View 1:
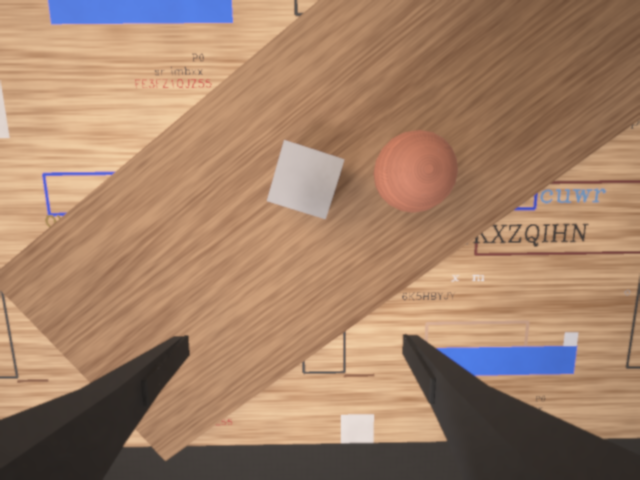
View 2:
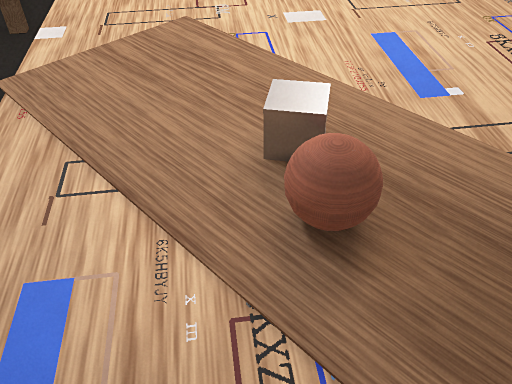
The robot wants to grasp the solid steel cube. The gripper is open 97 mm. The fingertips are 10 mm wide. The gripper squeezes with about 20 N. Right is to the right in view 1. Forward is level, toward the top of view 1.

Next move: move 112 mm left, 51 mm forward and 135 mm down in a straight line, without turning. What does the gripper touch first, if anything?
Nothing
